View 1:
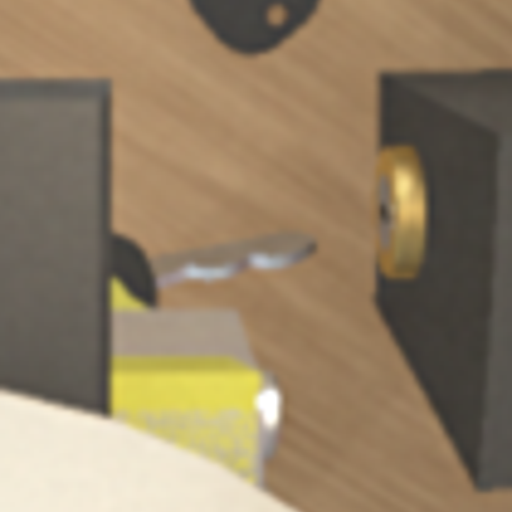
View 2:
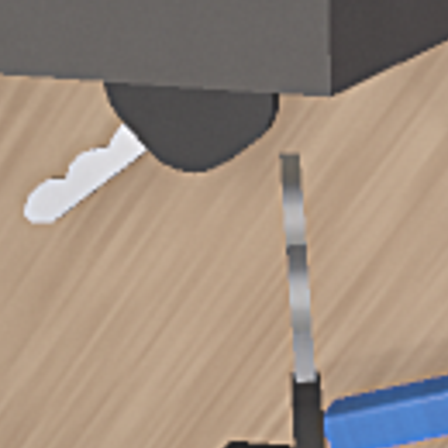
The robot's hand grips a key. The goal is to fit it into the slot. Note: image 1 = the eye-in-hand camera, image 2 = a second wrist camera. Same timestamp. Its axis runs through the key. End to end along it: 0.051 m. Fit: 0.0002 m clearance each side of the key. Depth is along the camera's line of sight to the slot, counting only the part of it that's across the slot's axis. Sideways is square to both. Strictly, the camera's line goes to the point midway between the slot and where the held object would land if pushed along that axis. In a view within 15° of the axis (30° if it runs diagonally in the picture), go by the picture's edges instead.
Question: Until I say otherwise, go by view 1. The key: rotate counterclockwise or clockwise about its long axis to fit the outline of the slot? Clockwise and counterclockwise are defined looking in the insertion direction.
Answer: counterclockwise

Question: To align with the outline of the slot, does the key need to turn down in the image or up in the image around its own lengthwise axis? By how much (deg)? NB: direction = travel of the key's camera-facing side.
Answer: up, 20°

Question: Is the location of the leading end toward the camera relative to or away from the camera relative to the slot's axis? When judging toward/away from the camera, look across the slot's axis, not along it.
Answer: away

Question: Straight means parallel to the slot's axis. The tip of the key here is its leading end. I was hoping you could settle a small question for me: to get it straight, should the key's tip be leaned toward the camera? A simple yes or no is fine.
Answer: Yes

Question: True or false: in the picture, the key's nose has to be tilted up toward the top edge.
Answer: False

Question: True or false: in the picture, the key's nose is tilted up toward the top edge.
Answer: True

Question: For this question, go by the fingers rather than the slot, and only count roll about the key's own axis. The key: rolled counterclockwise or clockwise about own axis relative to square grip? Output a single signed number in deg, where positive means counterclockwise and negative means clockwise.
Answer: -19
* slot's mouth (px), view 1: (384, 212)
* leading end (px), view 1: (314, 243)
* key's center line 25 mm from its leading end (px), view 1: (157, 273)
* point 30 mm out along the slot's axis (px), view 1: (191, 217)
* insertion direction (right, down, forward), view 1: [1.00, -0.02, -0.07]
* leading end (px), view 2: (289, 153)
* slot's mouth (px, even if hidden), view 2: (243, 53)
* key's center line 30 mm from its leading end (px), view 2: (308, 411)
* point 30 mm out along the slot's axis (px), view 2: (256, 307)
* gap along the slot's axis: 11 mm
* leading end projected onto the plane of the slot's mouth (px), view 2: (285, 56)
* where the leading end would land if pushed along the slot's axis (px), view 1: (383, 241)

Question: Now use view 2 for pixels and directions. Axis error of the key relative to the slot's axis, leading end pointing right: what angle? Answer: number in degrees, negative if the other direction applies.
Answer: -1

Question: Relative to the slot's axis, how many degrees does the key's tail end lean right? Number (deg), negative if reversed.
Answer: 1
